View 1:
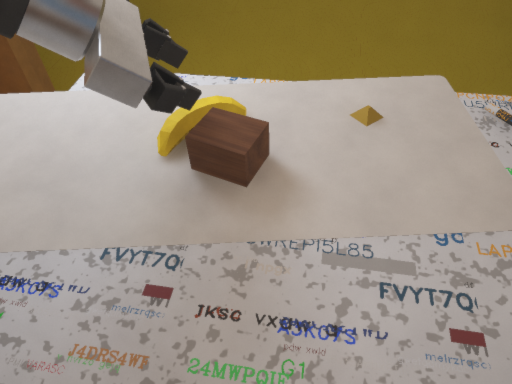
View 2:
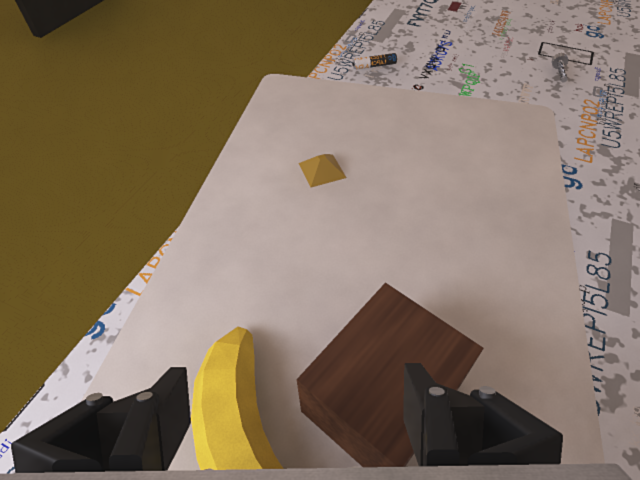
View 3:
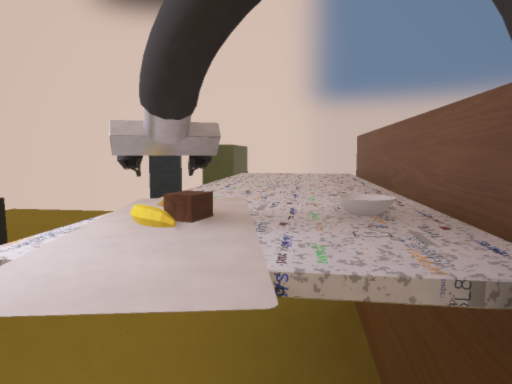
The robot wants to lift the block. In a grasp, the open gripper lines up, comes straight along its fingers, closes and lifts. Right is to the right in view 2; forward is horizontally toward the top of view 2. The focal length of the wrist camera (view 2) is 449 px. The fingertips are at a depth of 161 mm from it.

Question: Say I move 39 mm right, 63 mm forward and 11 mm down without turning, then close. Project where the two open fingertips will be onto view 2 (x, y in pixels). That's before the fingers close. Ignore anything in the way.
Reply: (303, 267) and (469, 264)

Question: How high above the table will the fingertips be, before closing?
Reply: 77 mm

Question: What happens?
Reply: The fingers miss it, and close on air.
